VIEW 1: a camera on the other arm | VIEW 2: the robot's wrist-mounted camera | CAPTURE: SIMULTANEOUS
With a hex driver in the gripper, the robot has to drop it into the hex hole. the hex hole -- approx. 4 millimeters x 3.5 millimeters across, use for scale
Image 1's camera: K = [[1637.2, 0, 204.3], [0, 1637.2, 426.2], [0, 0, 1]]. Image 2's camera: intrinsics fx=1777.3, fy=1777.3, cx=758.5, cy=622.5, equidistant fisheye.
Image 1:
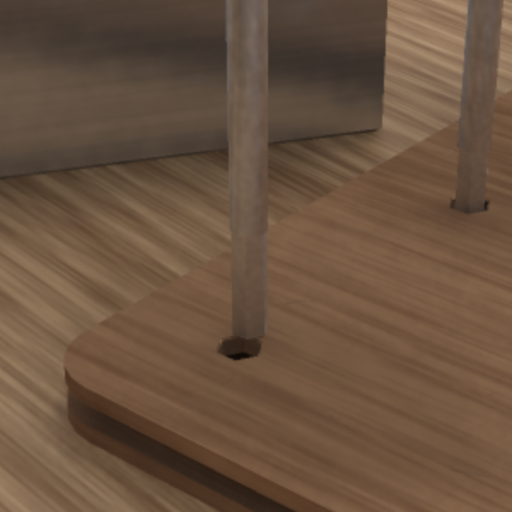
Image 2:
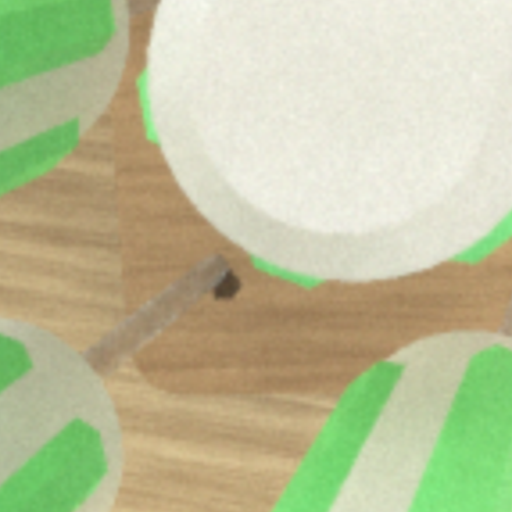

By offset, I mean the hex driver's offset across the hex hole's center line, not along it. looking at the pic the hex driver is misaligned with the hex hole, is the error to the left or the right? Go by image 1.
to the right
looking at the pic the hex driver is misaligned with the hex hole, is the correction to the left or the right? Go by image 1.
to the left
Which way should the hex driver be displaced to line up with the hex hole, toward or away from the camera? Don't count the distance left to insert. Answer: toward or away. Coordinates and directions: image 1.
toward
